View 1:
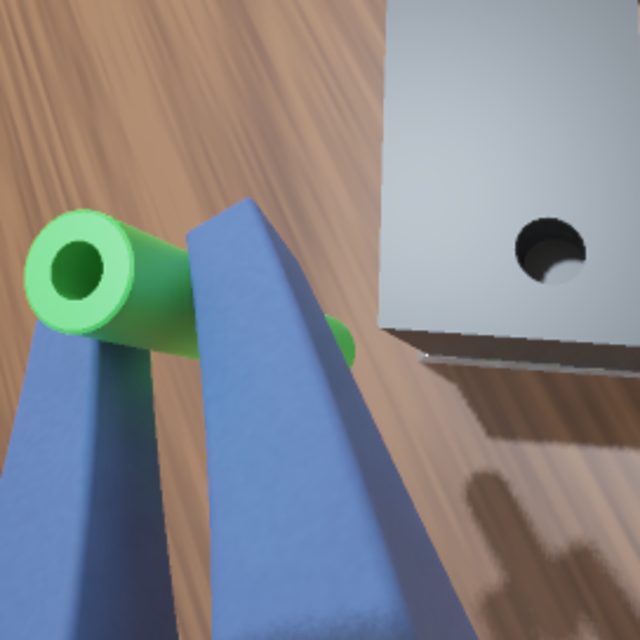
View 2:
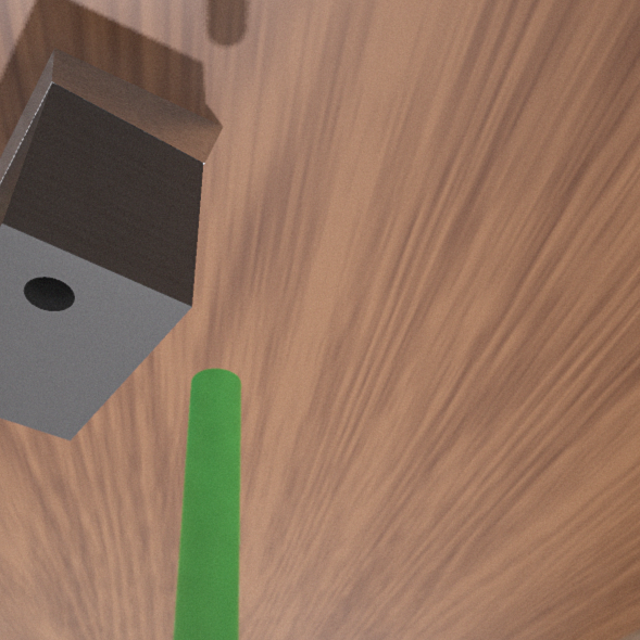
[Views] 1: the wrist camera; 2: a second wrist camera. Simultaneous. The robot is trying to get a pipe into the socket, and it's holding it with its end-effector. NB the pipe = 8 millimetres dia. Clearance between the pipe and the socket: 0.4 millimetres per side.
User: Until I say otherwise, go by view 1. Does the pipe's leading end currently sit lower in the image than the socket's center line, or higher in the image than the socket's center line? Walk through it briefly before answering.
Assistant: Leading end at (322, 349), socket at (549, 250)
Gap along the axis ≈ 18.6 mm
Pushed straight in, it lands at (356, 362)
Its miss has a component of 101.8 px down in the image
Scale that way ≈ 7.75 px/mm
Offset = 101.8 / 7.75 = 13.1 mm
So: lower
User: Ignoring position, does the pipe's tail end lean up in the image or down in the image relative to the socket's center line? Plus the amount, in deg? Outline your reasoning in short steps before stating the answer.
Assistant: Leading end at (322, 349)
50 mm back along its center line: (168, 299)
If it were straight, that would be at (167, 291)
The difference has a component of 8.3 px down in the image
At about 13.02 px/mm, that's 8.3 / 13.02 = 0.6 mm
Its tail end leans asin(0.6 / 50) = 1° that way, so its leading end points up in the image
So: down, 1 deg
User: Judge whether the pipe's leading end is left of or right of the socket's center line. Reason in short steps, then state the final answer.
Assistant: Leading end at (322, 349), socket at (549, 250)
Gap along the axis ≈ 18.6 mm
Pushed straight in, it lands at (356, 362)
Its miss has a component of 205.2 px left
Scale that way ≈ 7.66 px/mm
Offset = 205.2 / 7.66 = 26.8 mm
So: left
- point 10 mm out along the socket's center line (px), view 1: (545, 236)
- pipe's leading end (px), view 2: (216, 383)
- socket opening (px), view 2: (49, 294)
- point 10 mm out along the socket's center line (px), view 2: (37, 338)
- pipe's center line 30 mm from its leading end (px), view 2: (208, 569)
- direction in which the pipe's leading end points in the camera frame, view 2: [0.01, -0.74, 0.68]
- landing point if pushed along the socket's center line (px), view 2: (220, 298)
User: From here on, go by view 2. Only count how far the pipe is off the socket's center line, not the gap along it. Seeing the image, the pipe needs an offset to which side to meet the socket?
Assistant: The left
